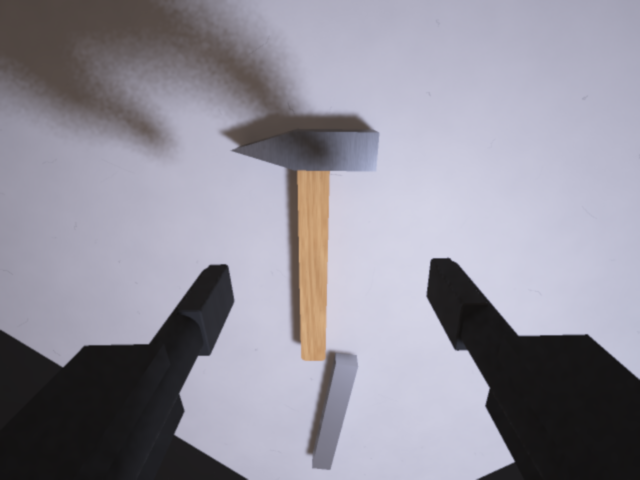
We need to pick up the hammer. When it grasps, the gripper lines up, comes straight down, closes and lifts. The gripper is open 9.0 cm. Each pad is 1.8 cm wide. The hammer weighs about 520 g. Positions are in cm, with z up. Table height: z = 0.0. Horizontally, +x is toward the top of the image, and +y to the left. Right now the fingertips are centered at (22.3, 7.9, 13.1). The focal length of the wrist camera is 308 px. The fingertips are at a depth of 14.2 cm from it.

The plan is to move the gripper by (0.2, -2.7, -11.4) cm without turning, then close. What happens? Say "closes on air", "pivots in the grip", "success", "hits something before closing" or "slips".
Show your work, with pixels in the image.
Open fingertips: (303, 205) and (417, 202)
Their height above the table: 1.7 cm
Way in: a finger hits the hammer at (302, 219).
Answer: hits something before closing

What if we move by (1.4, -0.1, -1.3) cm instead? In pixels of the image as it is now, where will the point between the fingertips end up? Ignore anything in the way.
(330, 241)

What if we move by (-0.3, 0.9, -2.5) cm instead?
(311, 261)
